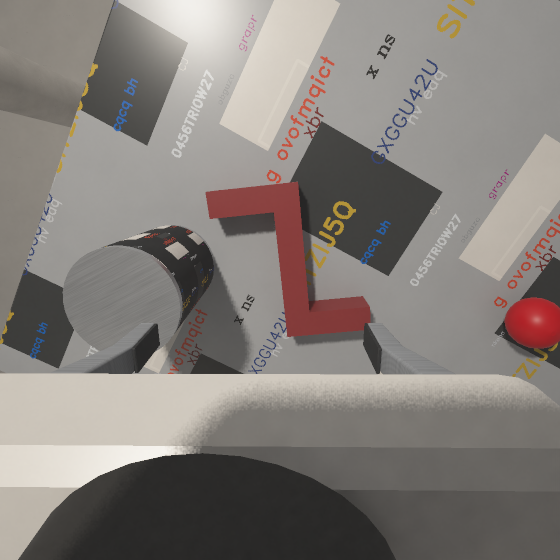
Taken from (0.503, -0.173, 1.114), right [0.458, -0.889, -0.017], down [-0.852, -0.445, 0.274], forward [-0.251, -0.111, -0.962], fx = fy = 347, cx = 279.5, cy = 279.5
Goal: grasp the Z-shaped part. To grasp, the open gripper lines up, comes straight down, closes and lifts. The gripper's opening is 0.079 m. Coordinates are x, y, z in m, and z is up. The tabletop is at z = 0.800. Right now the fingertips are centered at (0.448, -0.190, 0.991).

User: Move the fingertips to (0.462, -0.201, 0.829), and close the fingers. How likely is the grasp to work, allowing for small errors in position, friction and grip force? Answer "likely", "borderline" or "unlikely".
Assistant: borderline

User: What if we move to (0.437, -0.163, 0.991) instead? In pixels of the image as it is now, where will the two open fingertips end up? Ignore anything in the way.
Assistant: (83, 326) and (287, 326)

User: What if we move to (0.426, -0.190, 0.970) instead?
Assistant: (156, 354) and (328, 355)
